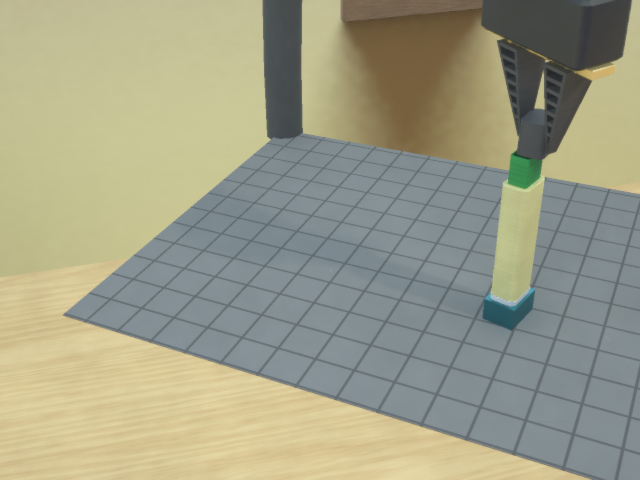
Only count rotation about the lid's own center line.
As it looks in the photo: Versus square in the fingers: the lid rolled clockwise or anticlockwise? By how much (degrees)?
Anticlockwise, 29.4 deg
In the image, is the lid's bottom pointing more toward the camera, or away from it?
Away
